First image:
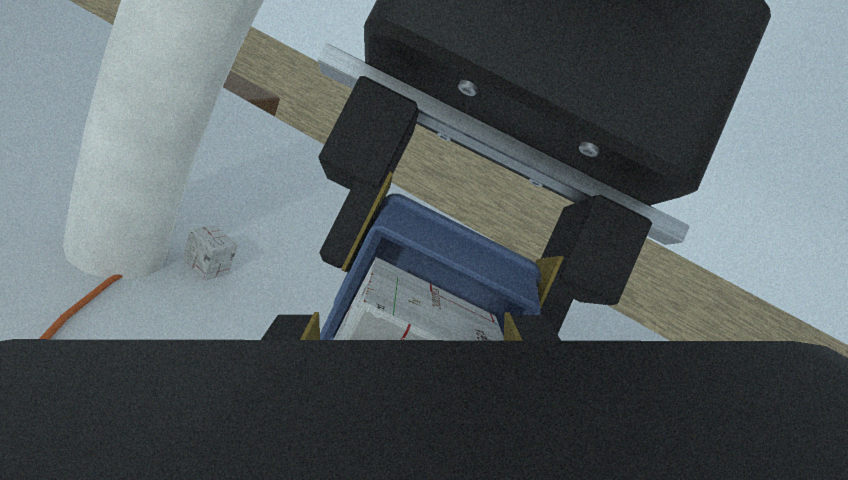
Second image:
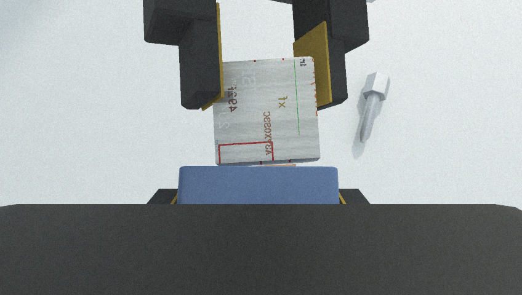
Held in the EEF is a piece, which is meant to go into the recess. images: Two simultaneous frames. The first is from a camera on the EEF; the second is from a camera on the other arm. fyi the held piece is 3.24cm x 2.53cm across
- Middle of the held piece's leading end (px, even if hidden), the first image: (412,329)
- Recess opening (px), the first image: (424,327)
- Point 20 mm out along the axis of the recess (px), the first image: (412,374)
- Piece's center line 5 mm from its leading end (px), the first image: (412,337)
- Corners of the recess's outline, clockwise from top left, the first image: (380,239), (526,313), (464,407), (330,341)
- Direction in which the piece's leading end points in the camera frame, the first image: [-0.01, -0.23, 0.97]
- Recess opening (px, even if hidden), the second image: (259,177)
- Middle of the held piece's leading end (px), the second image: (268,164)
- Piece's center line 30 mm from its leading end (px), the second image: (263,79)
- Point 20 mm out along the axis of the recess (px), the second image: (259,122)
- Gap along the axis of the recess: 4.4 mm
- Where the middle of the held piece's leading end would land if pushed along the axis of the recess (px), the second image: (268,177)
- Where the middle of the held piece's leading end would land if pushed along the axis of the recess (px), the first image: (415,320)
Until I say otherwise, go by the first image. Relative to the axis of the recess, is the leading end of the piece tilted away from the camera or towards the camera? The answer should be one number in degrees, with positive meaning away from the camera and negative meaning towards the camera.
+10.0
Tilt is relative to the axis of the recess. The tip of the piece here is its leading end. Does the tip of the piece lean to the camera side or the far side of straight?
It leans to the far side, by 10.0°.
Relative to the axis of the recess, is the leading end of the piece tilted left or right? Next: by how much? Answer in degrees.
Left, 5.9 degrees
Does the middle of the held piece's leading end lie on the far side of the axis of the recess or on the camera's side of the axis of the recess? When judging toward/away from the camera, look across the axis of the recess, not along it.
Camera's side
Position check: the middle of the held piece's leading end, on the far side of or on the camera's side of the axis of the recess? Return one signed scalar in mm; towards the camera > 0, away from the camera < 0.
+1.4
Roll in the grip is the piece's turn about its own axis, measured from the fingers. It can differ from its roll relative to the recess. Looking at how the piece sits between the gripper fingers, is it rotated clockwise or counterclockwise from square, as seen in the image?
Clockwise
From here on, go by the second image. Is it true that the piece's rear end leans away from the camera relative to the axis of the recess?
No
